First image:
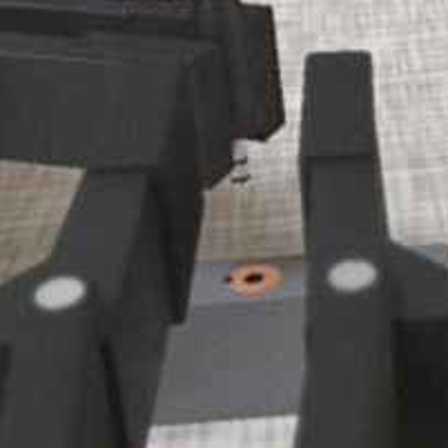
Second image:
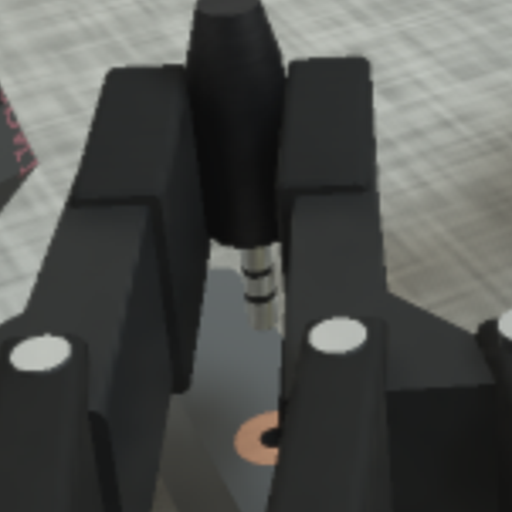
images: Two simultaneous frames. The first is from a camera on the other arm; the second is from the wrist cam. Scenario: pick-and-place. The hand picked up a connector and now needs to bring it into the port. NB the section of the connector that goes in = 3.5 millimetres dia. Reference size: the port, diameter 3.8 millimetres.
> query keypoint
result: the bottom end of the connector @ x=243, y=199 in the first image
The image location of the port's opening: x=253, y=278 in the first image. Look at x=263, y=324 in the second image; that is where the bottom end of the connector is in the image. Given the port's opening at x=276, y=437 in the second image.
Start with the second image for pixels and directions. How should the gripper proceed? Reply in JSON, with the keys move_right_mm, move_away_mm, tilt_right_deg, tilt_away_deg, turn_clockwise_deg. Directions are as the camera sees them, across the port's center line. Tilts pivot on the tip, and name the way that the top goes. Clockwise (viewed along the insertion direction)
{"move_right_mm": 0.0, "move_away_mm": 0.0, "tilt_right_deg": 0, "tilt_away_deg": 0, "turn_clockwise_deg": 0}
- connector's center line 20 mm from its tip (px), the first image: x=229, y=98
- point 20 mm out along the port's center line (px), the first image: x=241, y=182
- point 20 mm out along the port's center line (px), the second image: x=261, y=300
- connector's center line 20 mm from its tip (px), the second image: x=247, y=177
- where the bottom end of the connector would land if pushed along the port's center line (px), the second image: x=275, y=437
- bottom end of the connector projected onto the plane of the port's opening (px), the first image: x=254, y=278
